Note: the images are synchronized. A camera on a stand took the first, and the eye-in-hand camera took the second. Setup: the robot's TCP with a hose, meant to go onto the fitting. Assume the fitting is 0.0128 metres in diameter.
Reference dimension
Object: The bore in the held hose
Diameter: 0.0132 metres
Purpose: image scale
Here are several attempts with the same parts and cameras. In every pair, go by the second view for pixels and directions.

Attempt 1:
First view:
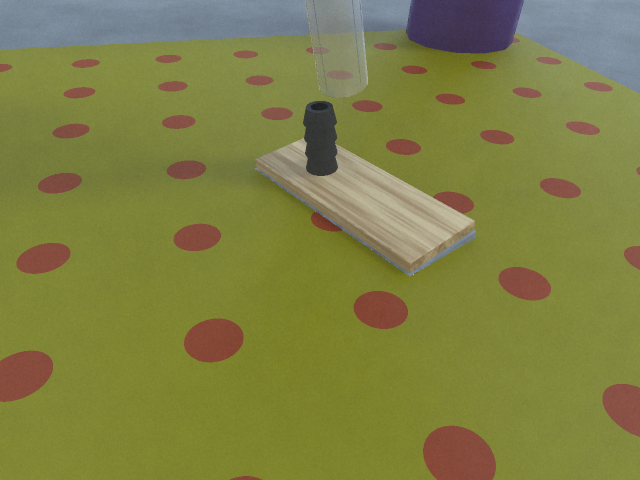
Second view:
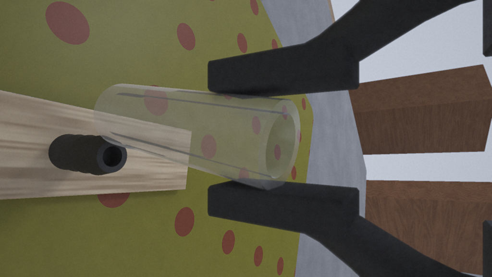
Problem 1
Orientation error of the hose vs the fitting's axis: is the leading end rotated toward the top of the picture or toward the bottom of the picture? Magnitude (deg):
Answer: Up, 8 degrees
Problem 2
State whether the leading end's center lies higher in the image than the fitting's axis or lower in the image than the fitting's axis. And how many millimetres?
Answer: Higher, 13 mm
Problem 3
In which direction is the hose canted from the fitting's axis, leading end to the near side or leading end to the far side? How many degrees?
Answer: Far side, 1 degree
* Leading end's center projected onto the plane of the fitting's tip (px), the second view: (115, 115)

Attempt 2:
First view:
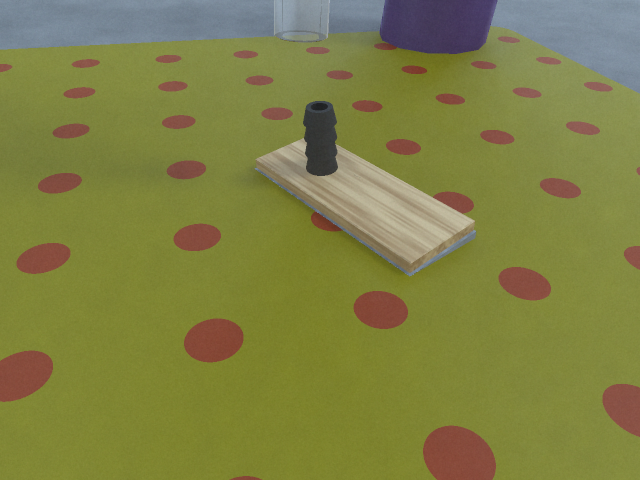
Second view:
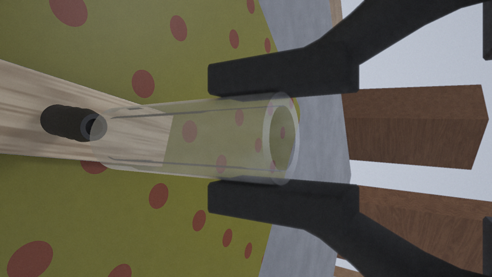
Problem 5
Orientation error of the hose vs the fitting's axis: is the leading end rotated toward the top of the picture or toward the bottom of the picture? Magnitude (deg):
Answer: Down, 8 degrees
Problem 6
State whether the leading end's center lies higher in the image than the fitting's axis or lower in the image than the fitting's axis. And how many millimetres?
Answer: Lower, 2 mm
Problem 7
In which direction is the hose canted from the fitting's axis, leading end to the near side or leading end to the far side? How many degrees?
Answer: Far side, 2 degrees
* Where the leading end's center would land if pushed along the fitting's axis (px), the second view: (75, 128)

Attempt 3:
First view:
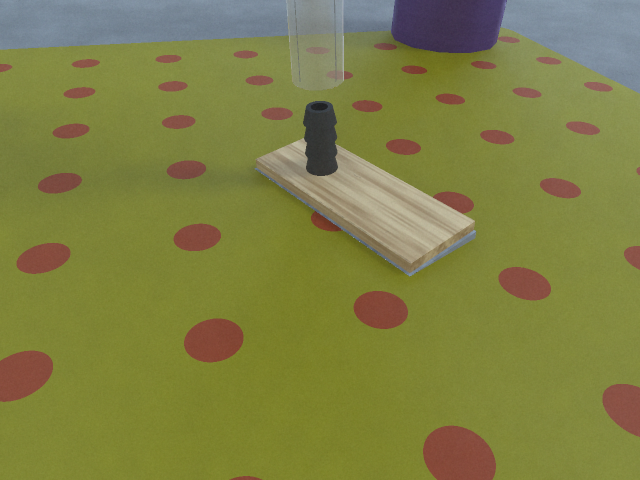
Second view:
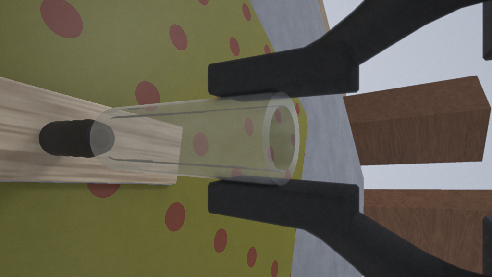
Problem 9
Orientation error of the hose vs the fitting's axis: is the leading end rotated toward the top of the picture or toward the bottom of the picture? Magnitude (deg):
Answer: 0 degrees
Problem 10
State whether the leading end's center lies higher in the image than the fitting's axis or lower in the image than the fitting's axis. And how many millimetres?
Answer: 0 mm
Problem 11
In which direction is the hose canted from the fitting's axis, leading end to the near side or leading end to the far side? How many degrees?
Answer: 0 degrees
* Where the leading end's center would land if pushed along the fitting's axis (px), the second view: (100, 138)

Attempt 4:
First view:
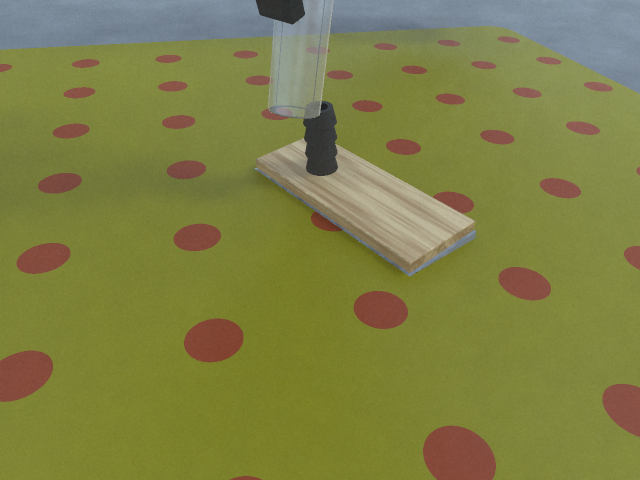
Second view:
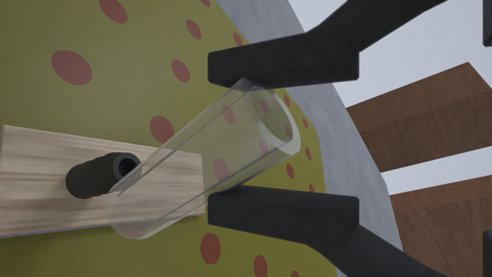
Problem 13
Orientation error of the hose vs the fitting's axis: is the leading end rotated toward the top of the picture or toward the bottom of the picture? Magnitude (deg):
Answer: Down, 16 degrees
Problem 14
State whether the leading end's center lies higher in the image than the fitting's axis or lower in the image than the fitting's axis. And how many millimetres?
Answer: Lower, 12 mm
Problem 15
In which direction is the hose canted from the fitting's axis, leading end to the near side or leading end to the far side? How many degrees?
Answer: Far side, 1 degree
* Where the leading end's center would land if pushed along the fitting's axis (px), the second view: (131, 208)

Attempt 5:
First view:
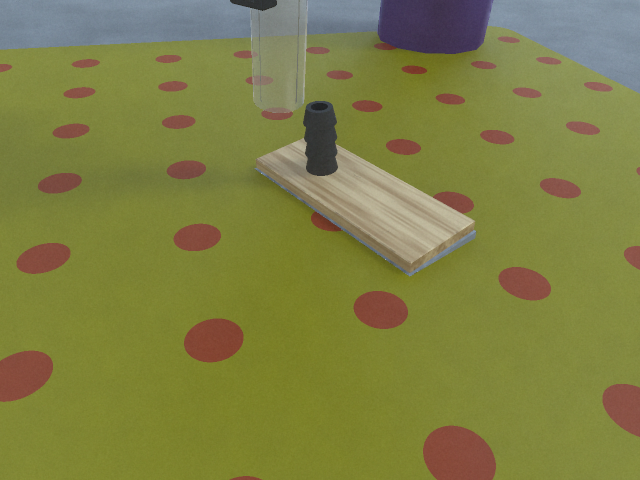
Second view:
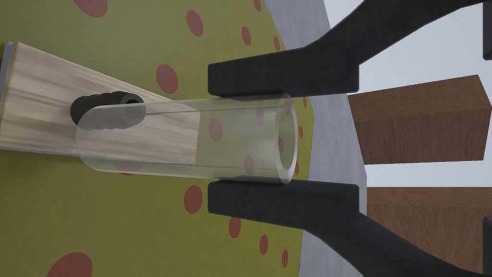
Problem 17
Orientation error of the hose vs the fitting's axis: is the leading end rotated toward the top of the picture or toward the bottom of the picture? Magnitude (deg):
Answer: Up, 1 degree
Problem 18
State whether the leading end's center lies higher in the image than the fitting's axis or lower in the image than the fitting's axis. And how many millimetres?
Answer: Lower, 8 mm
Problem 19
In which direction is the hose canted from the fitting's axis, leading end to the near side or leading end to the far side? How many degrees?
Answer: Near side, 7 degrees
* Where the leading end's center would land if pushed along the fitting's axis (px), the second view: (99, 138)
